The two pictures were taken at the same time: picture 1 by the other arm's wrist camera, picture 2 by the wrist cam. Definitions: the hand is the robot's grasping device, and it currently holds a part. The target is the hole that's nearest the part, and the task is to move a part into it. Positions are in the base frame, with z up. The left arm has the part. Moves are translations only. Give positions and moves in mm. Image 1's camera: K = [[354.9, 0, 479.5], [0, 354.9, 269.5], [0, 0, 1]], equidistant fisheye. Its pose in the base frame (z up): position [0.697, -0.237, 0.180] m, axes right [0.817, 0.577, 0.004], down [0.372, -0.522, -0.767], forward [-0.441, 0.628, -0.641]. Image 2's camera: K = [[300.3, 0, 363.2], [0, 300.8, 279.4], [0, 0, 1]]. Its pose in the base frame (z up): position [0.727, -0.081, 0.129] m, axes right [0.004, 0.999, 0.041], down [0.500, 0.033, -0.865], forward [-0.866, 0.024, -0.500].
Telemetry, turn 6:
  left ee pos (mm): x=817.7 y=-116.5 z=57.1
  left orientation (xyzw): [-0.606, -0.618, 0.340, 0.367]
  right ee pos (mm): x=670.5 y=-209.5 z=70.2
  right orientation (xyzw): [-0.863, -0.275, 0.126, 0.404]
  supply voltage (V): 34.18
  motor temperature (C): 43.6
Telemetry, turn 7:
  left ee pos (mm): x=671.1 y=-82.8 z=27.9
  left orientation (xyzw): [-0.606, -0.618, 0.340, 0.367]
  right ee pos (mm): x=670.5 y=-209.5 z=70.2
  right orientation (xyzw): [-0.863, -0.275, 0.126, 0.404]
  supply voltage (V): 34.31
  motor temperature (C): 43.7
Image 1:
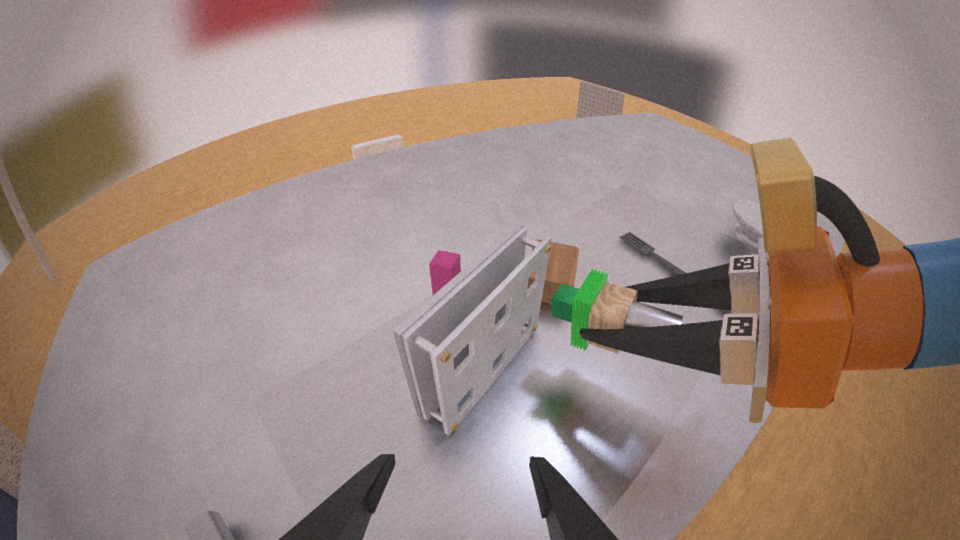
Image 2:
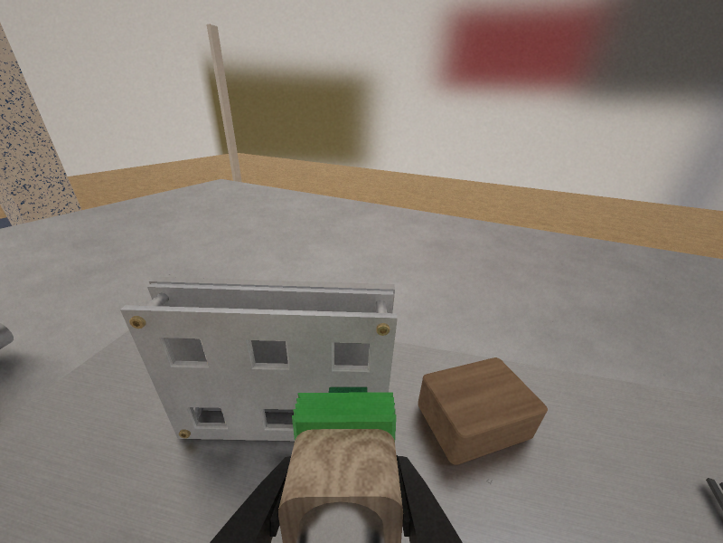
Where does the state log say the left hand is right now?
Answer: x=671.1 y=-82.8 z=27.9

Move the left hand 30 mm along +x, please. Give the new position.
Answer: x=701.1 y=-82.8 z=27.9
